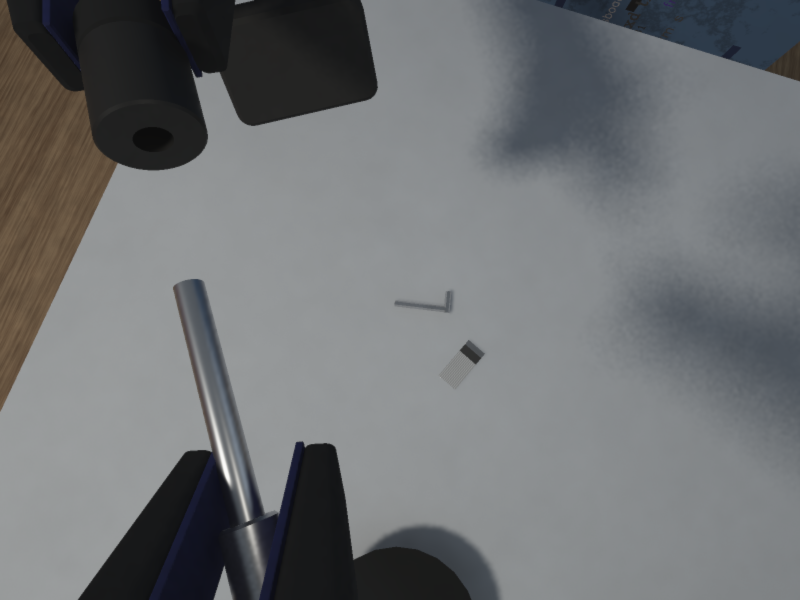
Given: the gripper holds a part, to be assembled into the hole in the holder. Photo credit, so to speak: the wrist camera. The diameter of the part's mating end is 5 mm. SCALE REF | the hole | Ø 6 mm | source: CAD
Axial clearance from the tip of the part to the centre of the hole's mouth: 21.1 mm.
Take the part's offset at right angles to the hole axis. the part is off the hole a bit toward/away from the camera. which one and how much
away, 11 mm

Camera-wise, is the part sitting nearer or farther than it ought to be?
farther

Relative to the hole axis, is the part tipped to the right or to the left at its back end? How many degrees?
Right, 1.5°

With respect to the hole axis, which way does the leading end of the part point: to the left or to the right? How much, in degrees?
Left, 1.5°

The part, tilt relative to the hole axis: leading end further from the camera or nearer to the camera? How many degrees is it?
Further, 0.9°
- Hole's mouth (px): (153, 139)
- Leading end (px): (189, 285)
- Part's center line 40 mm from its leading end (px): (250, 531)
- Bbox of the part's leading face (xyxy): [172, 279, 204, 292]
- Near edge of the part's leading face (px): (187, 279)
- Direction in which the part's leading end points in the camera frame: [-0.35, -0.90, 0.28]
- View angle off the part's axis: 65.2°
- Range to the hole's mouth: 8.9 cm
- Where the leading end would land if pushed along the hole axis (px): (166, 180)
